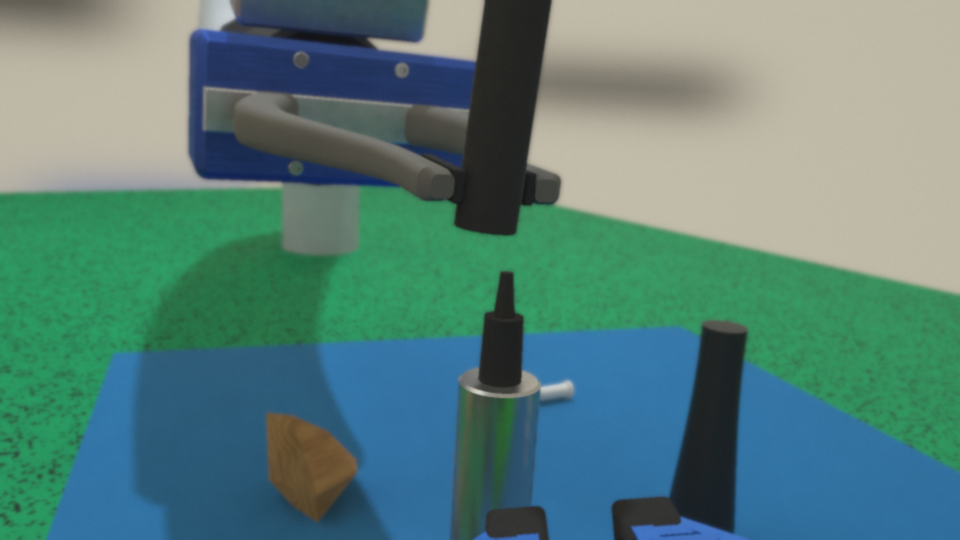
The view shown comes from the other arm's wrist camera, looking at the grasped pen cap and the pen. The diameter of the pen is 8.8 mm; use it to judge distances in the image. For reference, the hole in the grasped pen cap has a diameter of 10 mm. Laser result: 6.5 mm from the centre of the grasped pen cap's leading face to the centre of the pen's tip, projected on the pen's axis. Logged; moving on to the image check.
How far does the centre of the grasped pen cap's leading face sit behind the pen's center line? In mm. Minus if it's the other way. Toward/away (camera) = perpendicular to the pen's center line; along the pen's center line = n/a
10.1
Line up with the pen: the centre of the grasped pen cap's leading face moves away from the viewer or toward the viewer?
toward
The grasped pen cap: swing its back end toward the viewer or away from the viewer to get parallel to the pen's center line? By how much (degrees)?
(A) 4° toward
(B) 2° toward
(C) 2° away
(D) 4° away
B
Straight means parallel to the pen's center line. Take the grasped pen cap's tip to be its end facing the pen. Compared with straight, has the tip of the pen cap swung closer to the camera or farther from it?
closer
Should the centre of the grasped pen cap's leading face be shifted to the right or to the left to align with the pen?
right
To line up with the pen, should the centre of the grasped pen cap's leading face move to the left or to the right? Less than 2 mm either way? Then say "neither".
right
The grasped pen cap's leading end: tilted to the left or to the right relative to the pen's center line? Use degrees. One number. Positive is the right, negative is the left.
-5
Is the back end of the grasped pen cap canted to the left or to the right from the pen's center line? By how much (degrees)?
5° right
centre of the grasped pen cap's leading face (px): (484, 229)
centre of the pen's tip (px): (506, 272)
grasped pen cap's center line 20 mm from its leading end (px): (499, 132)
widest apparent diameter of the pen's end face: 13 px
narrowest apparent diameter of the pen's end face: 3 px
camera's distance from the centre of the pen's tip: 15.1 cm
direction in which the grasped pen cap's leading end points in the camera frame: [-0.14, 0.97, 0.19]
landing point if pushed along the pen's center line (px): (483, 260)
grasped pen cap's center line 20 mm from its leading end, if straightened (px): (490, 131)
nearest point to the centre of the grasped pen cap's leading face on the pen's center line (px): (509, 239)
